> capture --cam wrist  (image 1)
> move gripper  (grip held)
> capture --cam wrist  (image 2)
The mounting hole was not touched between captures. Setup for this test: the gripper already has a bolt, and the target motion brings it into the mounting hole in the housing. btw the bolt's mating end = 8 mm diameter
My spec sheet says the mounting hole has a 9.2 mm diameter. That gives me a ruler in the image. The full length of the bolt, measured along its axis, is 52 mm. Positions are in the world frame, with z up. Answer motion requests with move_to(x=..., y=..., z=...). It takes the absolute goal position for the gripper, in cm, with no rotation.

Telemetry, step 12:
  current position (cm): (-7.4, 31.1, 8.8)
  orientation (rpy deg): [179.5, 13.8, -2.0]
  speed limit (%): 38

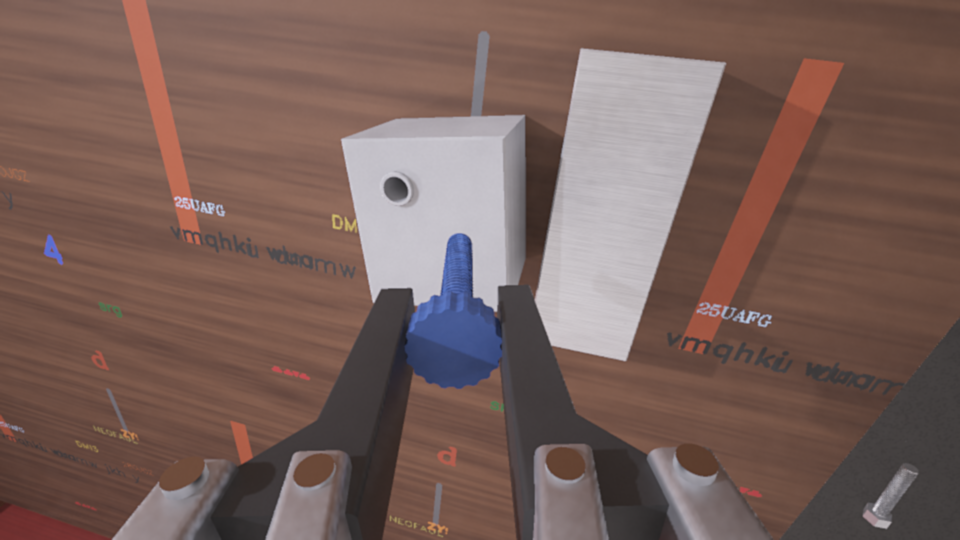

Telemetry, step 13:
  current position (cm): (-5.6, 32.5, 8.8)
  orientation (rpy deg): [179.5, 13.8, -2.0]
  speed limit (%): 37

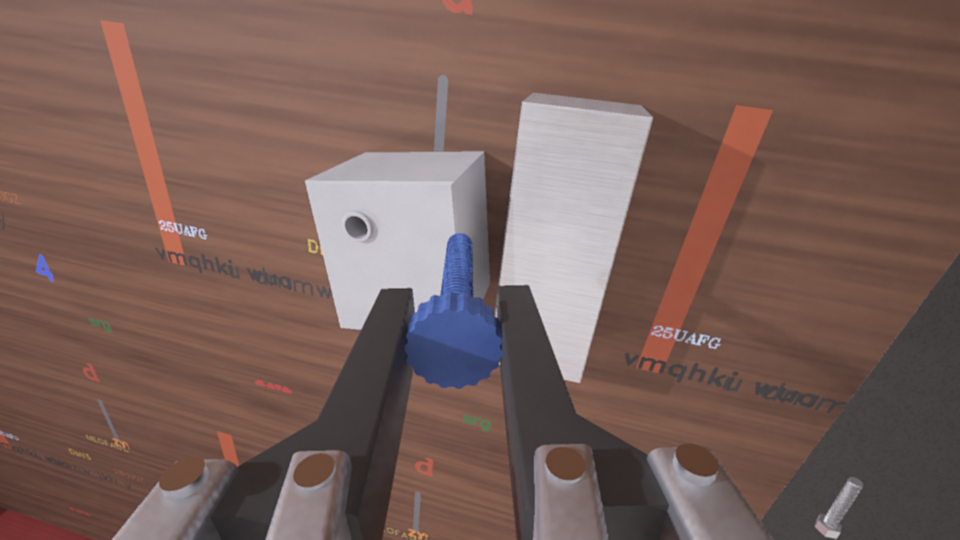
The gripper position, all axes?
(-5.6, 32.5, 8.8)
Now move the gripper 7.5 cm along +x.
move_to(x=1.9, y=32.5, z=8.8)
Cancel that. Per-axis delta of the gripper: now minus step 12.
(1.8, 1.4, 0.0)
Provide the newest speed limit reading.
37%
